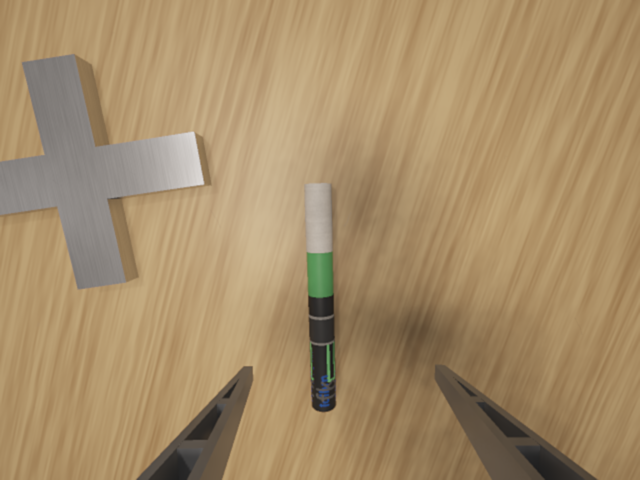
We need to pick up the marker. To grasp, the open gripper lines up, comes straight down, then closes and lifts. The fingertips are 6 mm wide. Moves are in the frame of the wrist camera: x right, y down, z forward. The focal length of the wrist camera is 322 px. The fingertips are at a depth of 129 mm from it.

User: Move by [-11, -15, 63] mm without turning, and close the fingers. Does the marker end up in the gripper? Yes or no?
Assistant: No
